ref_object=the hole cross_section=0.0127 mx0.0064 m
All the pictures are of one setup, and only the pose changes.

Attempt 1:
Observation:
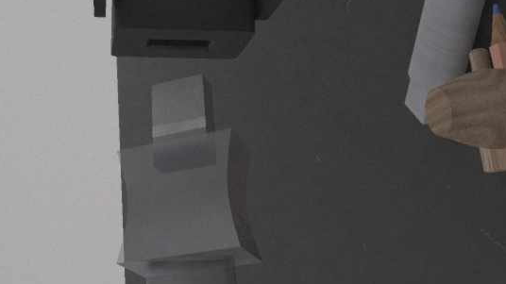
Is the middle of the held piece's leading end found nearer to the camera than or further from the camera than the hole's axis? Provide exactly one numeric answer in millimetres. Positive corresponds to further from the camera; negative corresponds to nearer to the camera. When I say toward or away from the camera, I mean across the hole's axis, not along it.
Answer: -1.8

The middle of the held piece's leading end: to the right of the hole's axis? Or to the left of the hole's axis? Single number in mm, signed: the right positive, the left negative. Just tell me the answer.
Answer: +0.3

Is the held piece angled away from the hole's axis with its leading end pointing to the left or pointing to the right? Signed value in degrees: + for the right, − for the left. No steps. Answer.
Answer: -1.7

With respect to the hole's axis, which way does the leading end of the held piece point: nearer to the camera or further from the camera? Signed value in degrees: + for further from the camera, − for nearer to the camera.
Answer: +13.7

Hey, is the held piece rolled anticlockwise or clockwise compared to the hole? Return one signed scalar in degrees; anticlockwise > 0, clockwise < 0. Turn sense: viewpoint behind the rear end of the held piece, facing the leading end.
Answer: +30.4

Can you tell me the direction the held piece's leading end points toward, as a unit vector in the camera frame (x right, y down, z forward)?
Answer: [0.00, -0.85, 0.52]

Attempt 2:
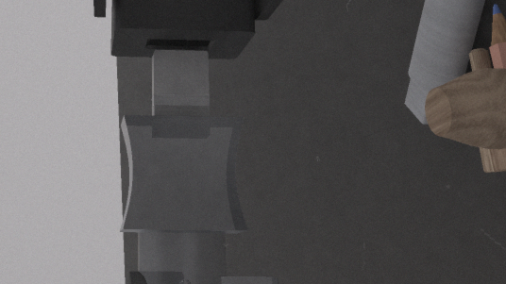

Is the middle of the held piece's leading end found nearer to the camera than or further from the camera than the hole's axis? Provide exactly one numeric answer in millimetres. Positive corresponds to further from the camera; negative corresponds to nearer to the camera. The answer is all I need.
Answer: 0.0

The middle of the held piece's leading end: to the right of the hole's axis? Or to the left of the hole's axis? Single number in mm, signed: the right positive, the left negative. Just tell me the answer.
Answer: 0.0

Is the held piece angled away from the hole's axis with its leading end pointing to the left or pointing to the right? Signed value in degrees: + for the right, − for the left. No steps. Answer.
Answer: 0.0

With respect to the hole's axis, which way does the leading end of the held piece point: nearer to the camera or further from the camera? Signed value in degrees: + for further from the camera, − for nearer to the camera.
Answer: 0.0

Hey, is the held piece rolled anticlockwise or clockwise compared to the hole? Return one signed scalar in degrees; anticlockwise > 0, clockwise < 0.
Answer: 0.0

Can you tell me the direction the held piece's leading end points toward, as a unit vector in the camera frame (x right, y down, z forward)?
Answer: [0.01, -0.95, 0.30]

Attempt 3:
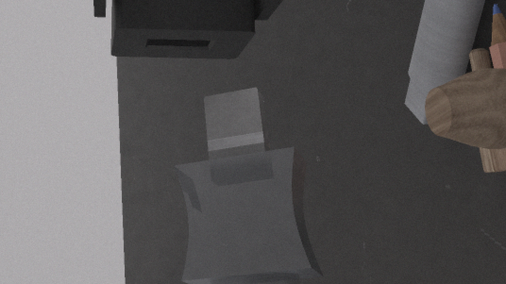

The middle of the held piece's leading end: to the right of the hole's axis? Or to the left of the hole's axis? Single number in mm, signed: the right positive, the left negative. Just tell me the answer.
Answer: +10.8

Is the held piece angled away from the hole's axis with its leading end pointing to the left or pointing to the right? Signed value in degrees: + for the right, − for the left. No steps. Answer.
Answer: -3.6

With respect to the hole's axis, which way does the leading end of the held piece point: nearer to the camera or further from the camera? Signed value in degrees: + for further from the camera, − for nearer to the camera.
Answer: +9.0

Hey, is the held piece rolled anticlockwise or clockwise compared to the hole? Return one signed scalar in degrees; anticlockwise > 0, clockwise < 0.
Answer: +26.3

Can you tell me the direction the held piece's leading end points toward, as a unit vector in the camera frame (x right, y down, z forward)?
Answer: [-0.04, -0.89, 0.45]

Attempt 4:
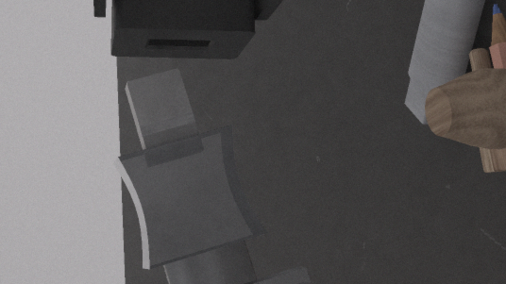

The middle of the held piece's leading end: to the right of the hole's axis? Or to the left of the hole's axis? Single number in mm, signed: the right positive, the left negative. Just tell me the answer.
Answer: -5.9

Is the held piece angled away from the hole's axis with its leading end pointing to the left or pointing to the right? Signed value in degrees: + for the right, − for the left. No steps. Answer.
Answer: -16.5

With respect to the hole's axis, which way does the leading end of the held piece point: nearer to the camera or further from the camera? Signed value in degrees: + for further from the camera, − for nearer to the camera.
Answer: -3.6

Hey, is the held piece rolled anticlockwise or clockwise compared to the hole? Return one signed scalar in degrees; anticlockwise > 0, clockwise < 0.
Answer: -1.7

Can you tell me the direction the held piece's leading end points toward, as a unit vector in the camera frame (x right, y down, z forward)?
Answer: [-0.28, -0.93, 0.25]

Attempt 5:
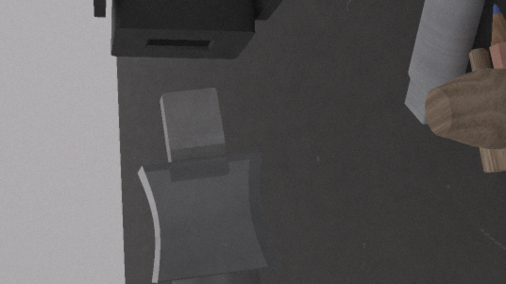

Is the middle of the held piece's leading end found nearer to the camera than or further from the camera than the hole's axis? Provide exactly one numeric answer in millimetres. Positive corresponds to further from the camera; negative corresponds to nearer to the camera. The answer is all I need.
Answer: +0.7

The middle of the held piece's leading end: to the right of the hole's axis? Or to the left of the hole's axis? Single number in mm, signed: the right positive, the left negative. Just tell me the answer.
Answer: +1.5

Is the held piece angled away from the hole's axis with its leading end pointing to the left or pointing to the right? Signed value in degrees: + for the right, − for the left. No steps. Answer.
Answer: -7.7

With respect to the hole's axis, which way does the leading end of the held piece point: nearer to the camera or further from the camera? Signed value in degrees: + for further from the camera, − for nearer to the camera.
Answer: -0.8

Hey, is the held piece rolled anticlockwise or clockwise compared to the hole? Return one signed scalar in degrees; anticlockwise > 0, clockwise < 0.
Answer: 0.0

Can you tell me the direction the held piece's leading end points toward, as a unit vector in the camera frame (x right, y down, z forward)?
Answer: [-0.13, -0.95, 0.30]

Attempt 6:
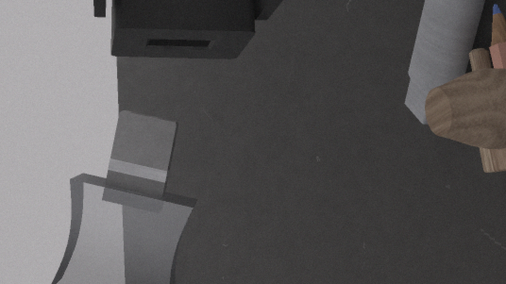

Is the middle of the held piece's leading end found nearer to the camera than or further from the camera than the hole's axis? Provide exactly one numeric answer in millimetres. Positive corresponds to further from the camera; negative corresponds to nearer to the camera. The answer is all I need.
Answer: -7.8

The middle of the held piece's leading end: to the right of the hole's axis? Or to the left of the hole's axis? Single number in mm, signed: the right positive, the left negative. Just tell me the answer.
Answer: -6.0

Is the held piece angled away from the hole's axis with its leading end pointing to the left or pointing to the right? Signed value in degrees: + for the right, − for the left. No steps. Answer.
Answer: +11.6

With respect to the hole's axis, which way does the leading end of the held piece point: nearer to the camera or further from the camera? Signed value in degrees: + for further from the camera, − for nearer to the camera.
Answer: -13.8

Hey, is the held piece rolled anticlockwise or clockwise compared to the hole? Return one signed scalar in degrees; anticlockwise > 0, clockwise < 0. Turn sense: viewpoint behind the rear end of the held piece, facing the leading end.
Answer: +11.6

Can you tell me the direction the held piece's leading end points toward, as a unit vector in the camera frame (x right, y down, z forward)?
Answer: [0.20, -0.98, 0.06]

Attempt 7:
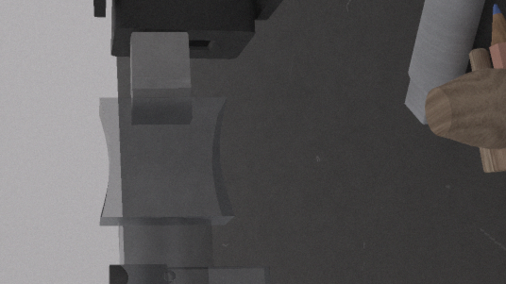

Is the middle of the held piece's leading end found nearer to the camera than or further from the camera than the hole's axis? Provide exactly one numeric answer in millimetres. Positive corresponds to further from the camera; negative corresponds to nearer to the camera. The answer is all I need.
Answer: -8.9

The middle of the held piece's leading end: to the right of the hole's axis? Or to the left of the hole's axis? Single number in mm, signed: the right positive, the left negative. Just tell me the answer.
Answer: -4.2

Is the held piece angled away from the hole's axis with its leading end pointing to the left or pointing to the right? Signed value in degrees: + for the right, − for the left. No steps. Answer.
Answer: -1.7

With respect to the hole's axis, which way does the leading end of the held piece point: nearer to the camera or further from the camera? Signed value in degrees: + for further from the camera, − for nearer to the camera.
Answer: +4.3

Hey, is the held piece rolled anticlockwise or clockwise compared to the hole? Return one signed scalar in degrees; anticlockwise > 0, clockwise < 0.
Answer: +0.9

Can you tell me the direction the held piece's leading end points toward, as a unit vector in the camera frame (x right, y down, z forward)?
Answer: [-0.02, -0.93, 0.37]

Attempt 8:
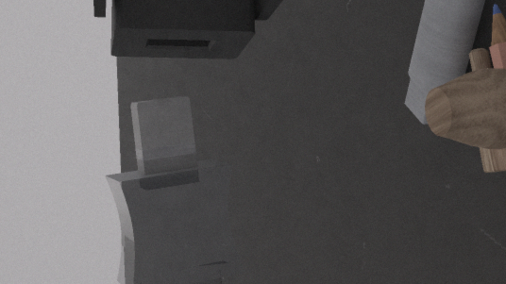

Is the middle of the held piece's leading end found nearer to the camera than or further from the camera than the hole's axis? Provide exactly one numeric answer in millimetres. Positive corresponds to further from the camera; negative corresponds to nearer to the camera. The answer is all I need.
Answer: -0.5

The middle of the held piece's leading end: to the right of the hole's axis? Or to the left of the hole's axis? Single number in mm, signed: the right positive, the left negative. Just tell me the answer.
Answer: -4.2

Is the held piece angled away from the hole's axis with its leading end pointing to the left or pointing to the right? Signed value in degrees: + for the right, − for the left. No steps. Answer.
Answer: -6.3

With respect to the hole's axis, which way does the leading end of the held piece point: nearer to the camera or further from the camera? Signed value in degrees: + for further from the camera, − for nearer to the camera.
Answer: -14.8

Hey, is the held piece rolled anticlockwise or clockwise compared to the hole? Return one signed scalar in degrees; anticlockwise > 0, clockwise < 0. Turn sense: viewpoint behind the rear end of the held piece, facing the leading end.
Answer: -10.9

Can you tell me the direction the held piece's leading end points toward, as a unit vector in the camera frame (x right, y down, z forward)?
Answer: [-0.12, -0.99, 0.05]
